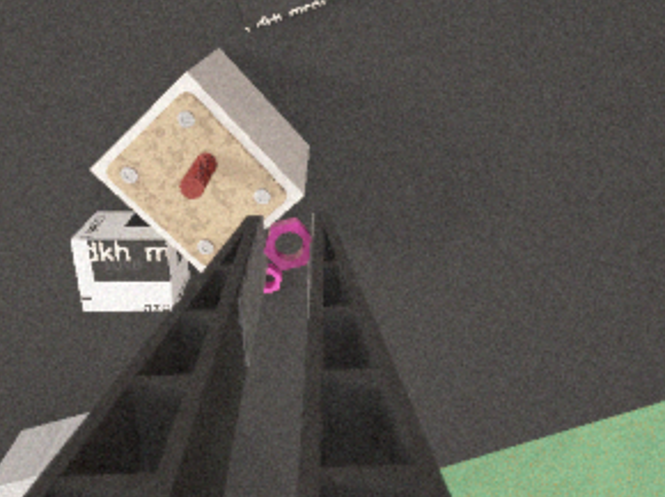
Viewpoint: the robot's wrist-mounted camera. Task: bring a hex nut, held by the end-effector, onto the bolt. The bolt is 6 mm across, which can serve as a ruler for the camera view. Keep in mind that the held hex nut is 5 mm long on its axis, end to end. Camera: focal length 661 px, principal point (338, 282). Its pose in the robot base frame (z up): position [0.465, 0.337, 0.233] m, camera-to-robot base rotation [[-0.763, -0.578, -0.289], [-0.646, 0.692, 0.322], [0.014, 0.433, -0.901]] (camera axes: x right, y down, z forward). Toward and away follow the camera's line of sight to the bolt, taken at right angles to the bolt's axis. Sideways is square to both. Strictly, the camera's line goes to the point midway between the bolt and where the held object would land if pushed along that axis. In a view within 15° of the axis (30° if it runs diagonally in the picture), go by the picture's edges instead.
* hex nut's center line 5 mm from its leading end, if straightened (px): (287, 249)
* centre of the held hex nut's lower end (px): (288, 240)

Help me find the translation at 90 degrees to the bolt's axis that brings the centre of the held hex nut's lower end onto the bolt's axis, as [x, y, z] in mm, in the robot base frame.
[22.7, 10.1, 0.0]

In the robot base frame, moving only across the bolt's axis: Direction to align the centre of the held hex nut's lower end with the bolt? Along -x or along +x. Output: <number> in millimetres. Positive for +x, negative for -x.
22.7
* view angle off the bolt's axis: 20.8 degrees

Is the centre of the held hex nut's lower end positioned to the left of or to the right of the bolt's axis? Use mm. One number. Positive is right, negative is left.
24.7

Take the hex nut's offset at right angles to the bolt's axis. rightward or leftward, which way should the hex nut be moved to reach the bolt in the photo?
leftward
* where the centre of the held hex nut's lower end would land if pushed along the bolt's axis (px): (292, 215)
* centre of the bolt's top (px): (191, 188)
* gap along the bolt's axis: 16.7 mm
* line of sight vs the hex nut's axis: 13.7 degrees

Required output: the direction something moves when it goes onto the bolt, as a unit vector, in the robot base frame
[0.00, 0.00, -1.00]
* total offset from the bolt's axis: 24.8 mm
